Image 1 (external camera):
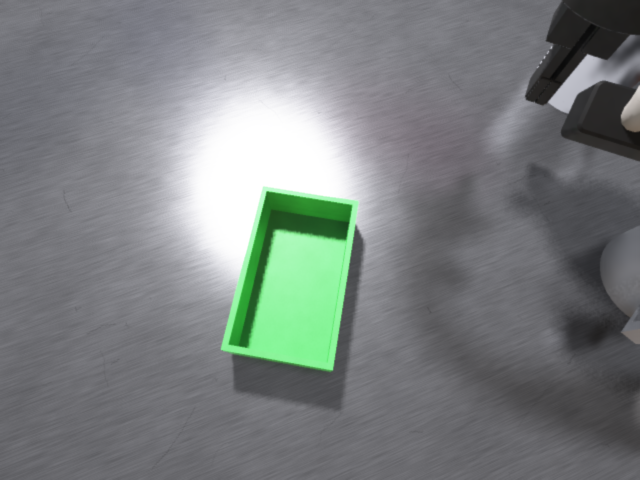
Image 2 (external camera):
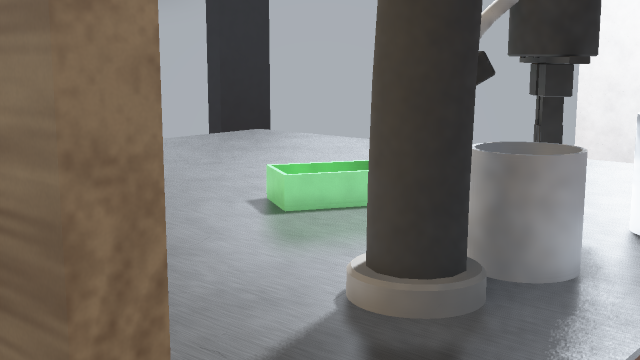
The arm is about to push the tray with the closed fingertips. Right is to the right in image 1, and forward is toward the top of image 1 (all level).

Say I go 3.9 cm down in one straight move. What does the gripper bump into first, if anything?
Nothing
